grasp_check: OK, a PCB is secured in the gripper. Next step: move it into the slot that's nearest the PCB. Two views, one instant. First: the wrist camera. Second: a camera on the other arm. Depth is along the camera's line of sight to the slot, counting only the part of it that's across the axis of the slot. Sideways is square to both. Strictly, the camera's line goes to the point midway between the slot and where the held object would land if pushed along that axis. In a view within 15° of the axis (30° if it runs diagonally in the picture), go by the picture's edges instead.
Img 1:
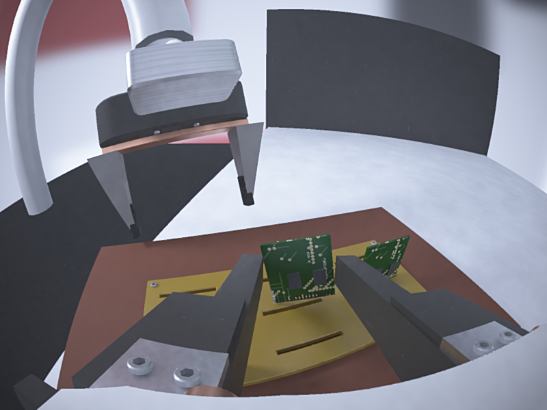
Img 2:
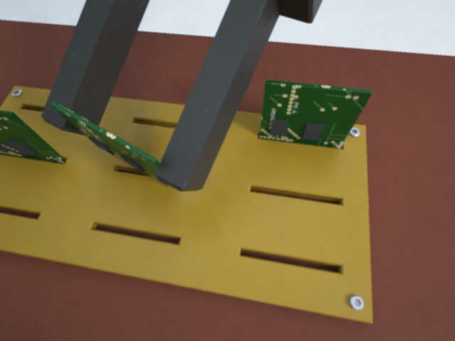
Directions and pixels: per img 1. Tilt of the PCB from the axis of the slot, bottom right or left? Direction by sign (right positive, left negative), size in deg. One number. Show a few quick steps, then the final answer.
Bottom at (304, 298)
30 mm back along its center line: (297, 256)
If it were straight, that would be at (309, 260)
The difference has a component of 12.7 px left
At about 1.93 px/mm, that's 12.7 / 1.93 = 6.6 mm
Its rear end leans asin(6.6 / 30) = 13° that way, so its bottom points right
So: 13
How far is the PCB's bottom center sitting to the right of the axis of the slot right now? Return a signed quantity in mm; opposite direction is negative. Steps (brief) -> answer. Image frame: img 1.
Bottom at (304, 298), slot at (293, 306)
Gap along the axis ≈ 4.8 mm
Pushed straight in, it lands at (303, 303)
Its miss has a component of 9.6 px right
Scale that way ≈ 1.68 px/mm
Offset = 9.6 / 1.68 = 5.7 mm
So: 5.7
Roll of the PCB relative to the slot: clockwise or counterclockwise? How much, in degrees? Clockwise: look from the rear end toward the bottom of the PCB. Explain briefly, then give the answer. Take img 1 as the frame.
Across its bottom, its midline runs from (274, 302) to (335, 293)
Matched to the slot, that would run from (275, 308) to (331, 288)
So it's rolled about 19° clockwise
So: 19° clockwise
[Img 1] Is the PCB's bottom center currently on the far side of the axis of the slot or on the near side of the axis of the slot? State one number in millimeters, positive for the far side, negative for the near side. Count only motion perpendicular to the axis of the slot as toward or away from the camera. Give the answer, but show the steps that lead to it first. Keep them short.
Img 1: bottom at (304, 298), slot at (293, 306)
Img 2: bottom at (136, 166), slot at (153, 173)
Let g be the gap along the axis, d the offset away from img 1's camera, and s the offset to the right in img 1
s ≈ 5.7 mm
In img 1 it looks 5.2 mm out along the axis: 0.63 g + 0.78 d - 0.02 s = 5.2
In img 2 it looks -4.6 mm across the axis (right is positive): -0.94 d - 0.33 s = -4.6
Solving: g = 4.9 mm, d = 2.9 mm
So: 2.9
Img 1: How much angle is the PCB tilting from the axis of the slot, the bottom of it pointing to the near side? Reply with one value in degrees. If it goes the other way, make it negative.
7
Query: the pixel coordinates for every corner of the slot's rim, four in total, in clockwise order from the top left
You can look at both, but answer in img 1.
(262, 311), (321, 297), (323, 300), (263, 315)
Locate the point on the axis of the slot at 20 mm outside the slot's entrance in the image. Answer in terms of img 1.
(296, 283)
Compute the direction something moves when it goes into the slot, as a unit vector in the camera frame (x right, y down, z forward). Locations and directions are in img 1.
[-0.01, 0.89, 0.46]
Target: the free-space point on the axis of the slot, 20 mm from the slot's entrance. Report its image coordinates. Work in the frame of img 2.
(139, 149)
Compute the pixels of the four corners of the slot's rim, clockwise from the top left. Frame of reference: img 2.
(115, 165), (195, 176), (194, 182), (113, 170)
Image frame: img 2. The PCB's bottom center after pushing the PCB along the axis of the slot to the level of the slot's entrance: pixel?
(140, 171)
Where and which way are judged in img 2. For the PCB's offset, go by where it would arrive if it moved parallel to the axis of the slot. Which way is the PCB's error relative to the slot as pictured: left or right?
Left
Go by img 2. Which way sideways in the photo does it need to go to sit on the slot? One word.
right
